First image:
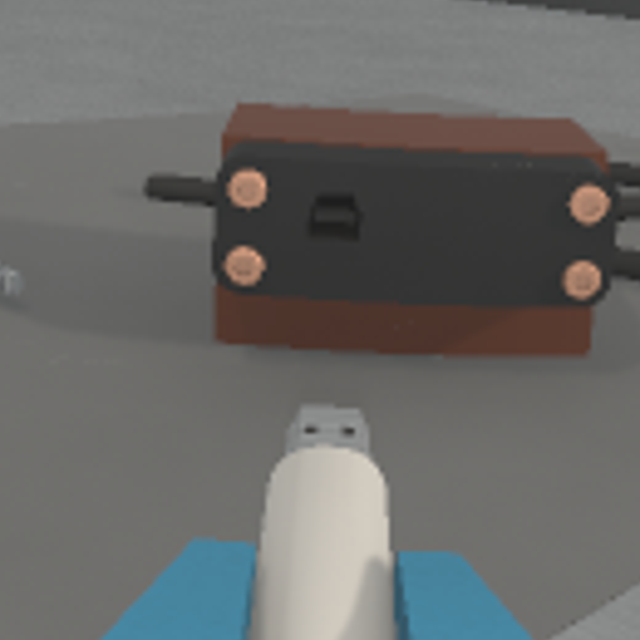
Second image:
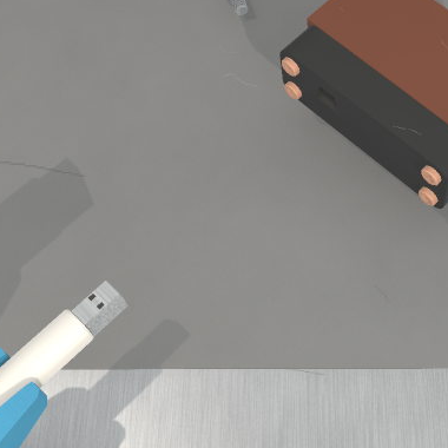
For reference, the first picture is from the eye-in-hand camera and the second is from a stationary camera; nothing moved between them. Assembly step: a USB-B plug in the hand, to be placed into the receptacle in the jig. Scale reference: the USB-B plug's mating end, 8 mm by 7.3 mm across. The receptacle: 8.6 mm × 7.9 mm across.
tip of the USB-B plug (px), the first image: (328, 438)
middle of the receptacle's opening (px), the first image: (335, 217)
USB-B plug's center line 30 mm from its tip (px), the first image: (323, 599)
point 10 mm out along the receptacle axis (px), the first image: (334, 233)
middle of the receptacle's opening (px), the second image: (327, 99)
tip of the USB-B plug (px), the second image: (116, 291)
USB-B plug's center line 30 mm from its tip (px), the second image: (25, 373)
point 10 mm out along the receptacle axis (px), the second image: (304, 119)
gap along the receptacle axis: 83.8 mm
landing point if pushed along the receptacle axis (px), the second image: (327, 99)
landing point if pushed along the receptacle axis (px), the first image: (334, 217)
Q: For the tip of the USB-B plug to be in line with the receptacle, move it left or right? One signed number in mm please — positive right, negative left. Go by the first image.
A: 0.0
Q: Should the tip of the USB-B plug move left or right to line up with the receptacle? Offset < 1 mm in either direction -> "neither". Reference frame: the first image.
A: neither
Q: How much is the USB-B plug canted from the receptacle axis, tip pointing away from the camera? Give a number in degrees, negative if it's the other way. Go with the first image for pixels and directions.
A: 0
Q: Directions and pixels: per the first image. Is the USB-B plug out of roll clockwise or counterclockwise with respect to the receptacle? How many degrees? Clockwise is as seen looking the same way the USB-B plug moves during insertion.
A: 0°
